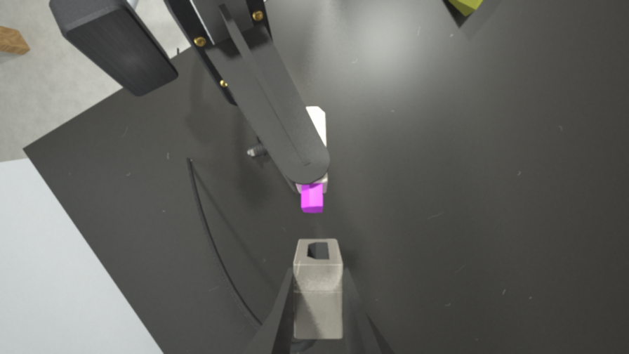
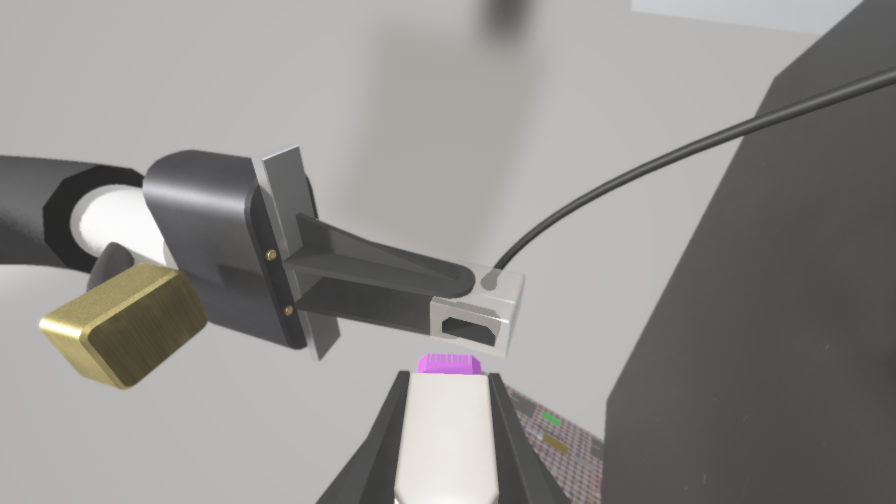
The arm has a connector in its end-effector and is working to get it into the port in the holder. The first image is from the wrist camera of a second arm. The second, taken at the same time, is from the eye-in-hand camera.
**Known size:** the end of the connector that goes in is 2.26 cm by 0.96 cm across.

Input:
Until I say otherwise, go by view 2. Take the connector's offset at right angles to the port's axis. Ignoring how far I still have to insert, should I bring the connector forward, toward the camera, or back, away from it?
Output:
I should bring it back.

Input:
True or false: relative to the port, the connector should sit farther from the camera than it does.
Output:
True

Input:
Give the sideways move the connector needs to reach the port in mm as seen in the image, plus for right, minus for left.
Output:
+2 mm

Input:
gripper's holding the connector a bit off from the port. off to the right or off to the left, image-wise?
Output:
to the left

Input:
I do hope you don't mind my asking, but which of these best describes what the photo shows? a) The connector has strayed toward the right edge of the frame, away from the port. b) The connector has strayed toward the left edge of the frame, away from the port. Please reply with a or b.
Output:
b

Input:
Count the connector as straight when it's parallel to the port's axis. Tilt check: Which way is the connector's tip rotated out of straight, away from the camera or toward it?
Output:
The tip is rotated 6° away from the camera.

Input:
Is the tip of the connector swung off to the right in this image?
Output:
No.

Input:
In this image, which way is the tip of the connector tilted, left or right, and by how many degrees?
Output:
Left, 18 degrees
